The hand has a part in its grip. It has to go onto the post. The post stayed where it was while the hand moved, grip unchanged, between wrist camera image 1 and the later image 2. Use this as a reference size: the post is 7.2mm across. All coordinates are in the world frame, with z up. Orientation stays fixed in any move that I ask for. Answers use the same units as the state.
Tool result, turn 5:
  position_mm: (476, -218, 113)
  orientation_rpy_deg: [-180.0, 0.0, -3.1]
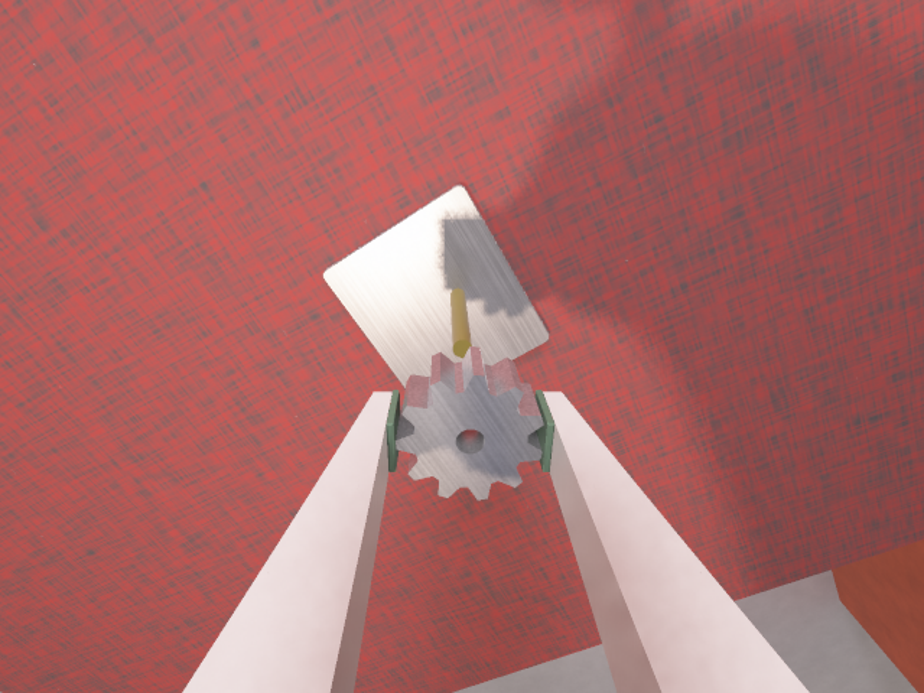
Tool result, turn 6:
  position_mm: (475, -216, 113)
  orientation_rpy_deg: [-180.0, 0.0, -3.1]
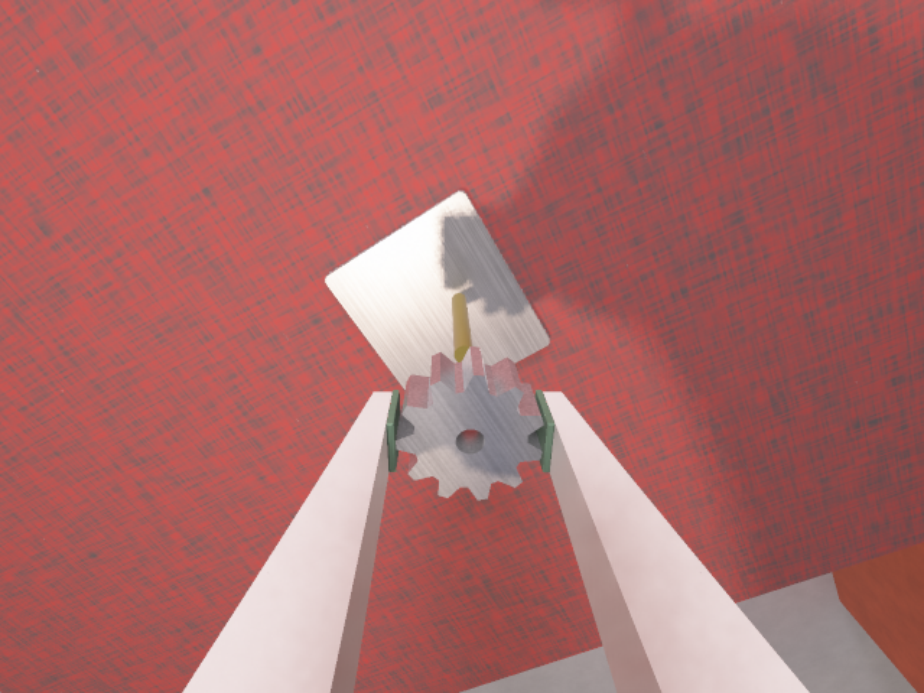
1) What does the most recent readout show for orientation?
[-180.0, 0.0, -3.1]
